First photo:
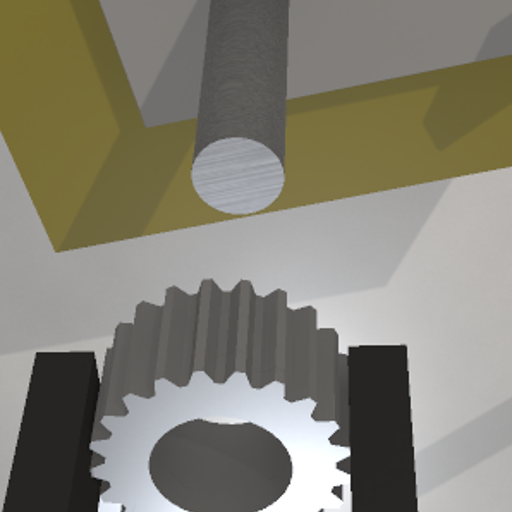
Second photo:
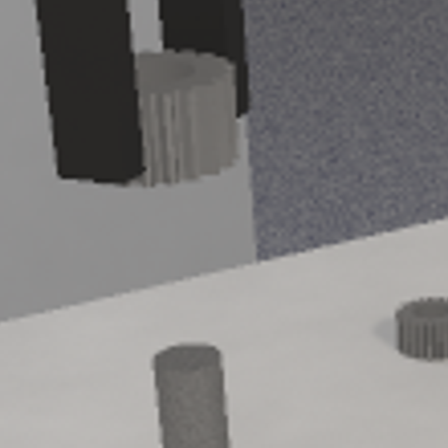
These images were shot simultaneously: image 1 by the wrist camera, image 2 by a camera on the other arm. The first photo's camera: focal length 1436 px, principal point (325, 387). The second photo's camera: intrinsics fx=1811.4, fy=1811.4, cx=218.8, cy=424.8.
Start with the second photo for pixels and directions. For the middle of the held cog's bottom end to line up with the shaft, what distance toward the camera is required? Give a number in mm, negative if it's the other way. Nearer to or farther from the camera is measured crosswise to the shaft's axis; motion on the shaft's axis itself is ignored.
1.0

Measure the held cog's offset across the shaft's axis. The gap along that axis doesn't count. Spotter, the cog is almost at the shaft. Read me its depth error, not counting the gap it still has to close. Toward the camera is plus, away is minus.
-1.0 mm

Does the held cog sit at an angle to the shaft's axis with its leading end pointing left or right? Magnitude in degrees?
Left, 1°

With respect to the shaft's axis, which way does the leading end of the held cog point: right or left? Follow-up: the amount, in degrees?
Left, 1°

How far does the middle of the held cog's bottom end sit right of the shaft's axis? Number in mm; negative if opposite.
-1.8

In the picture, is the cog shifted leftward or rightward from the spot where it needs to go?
It's shifted leftward.
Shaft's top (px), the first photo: (237, 176)
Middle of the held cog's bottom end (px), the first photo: (227, 375)
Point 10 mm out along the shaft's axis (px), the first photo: (234, 223)
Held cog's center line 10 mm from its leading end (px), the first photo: (223, 437)
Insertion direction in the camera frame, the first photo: [0.00, -0.69, 0.73]
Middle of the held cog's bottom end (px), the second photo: (156, 160)
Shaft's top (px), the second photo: (187, 357)
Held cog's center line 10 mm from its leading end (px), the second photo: (151, 101)
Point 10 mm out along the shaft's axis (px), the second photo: (181, 303)
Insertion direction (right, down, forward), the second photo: [0.08, 0.89, 0.44]
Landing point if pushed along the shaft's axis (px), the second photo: (176, 356)
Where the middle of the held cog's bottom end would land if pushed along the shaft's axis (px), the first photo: (239, 189)

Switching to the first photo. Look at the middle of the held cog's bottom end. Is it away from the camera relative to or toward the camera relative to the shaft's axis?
Away

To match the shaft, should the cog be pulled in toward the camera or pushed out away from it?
Pulled in
